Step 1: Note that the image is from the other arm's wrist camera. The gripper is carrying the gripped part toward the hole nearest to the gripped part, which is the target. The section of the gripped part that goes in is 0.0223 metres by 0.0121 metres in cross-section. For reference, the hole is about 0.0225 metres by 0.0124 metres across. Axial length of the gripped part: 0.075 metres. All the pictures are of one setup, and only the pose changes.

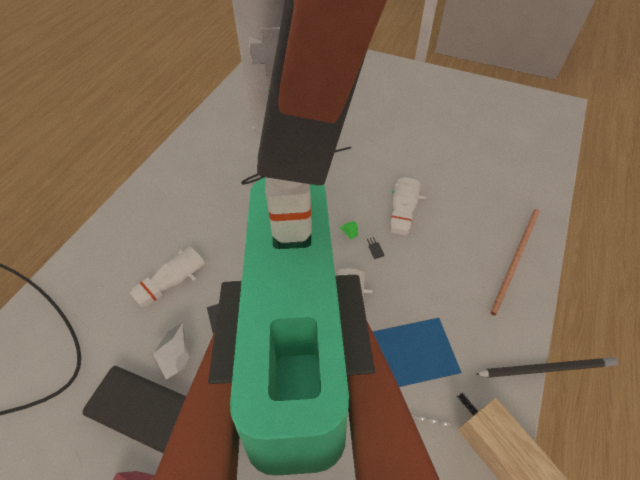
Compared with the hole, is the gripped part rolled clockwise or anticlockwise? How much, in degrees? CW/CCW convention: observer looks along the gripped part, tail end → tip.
1 deg anticlockwise
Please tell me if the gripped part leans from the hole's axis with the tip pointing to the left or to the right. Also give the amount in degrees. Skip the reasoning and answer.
0 deg
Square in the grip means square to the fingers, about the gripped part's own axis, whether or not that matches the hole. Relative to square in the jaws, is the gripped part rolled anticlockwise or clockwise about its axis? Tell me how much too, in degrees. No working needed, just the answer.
0 deg
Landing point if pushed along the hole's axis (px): (291, 224)
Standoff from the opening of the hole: 1 mm

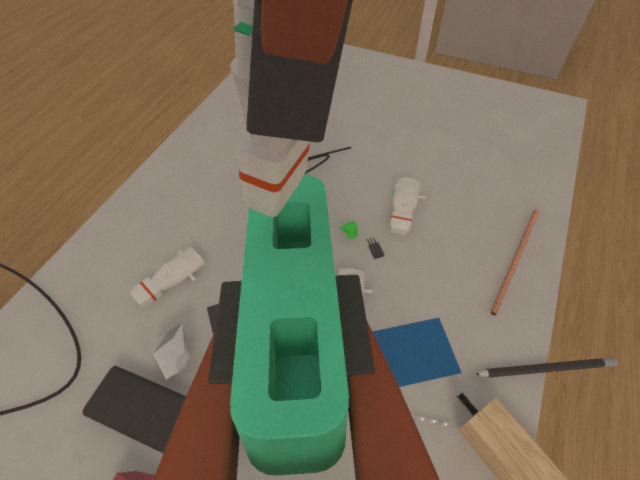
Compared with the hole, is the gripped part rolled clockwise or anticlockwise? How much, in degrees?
26 deg clockwise
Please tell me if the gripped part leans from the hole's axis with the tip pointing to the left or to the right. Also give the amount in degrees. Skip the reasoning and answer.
7 deg left
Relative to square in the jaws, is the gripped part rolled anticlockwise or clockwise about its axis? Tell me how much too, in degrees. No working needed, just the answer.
25 deg clockwise
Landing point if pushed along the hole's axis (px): (278, 227)
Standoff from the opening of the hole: 14 mm

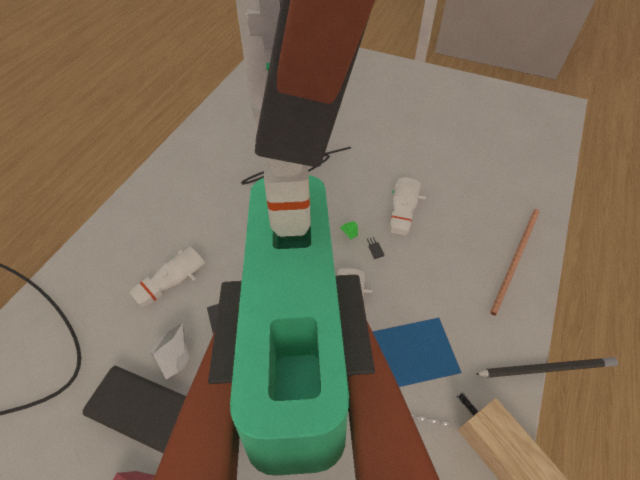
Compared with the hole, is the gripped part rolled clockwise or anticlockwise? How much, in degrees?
0 deg
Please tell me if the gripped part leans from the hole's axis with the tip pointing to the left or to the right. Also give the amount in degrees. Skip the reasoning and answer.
0 deg
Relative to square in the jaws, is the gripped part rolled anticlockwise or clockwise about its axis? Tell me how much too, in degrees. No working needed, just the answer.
0 deg
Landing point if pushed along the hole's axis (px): (291, 224)
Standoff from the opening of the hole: 3 mm

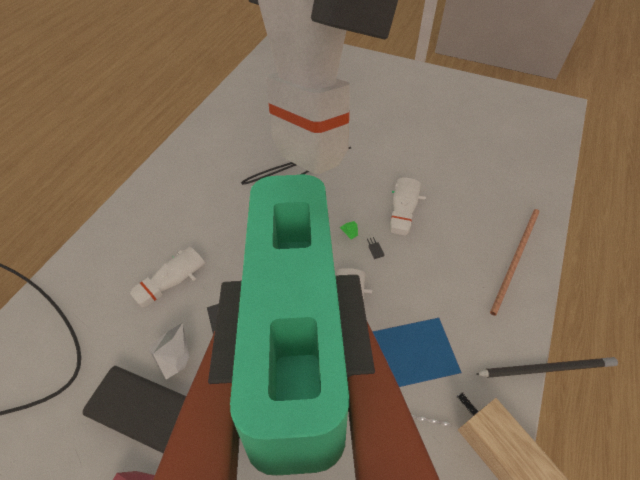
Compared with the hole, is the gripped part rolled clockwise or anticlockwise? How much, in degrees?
37 deg anticlockwise
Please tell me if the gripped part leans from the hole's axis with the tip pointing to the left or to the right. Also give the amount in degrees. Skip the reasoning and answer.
0 deg
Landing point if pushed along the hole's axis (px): (312, 221)
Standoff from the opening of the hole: 24 mm

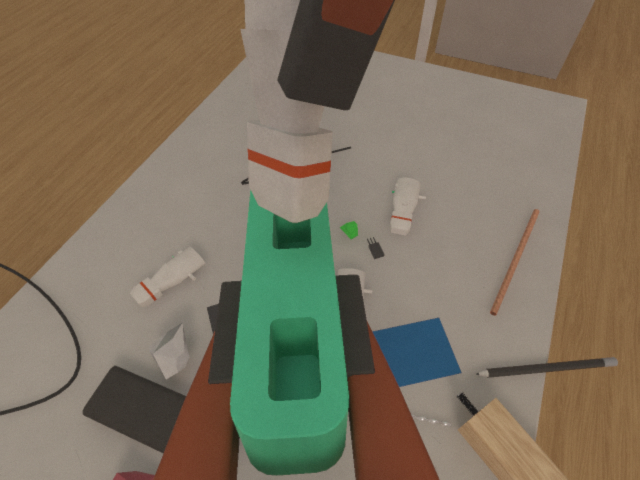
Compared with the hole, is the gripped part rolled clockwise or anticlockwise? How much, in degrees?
39 deg anticlockwise
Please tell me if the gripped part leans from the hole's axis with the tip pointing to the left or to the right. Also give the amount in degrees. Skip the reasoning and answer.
6 deg left
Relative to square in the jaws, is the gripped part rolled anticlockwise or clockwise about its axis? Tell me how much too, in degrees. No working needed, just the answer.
23 deg anticlockwise
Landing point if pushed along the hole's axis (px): (291, 253)
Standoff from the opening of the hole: 18 mm

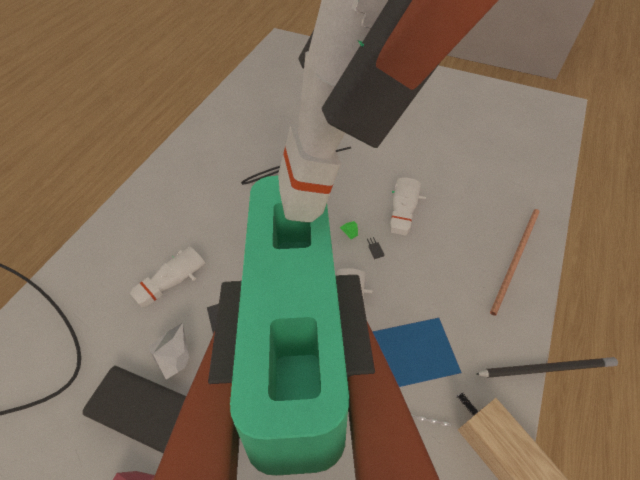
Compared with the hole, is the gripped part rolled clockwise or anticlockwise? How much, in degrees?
7 deg anticlockwise
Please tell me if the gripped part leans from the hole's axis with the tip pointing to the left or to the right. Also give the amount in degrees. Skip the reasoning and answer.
17 deg left
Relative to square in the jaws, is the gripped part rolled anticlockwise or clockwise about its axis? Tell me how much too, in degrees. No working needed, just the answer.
0 deg
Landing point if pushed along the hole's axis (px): (296, 216)
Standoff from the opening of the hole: 5 mm

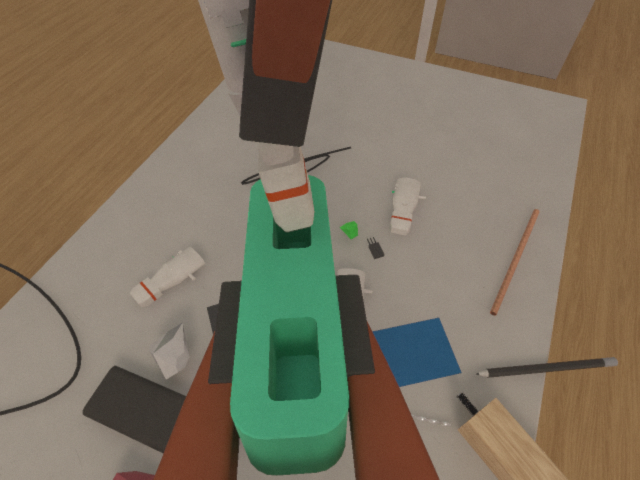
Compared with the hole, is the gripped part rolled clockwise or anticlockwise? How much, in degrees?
3 deg anticlockwise
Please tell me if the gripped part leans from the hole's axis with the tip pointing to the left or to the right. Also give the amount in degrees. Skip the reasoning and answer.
10 deg right
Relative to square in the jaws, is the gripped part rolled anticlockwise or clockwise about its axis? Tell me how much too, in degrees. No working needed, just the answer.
1 deg anticlockwise
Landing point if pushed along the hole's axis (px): (297, 223)
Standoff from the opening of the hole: 4 mm

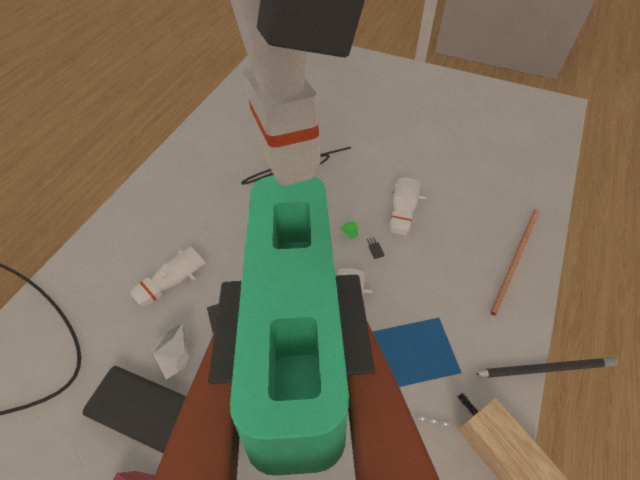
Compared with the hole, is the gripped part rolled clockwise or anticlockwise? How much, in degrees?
16 deg anticlockwise
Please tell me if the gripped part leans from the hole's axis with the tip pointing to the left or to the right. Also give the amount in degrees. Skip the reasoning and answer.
2 deg right
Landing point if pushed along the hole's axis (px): (294, 242)
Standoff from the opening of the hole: 29 mm
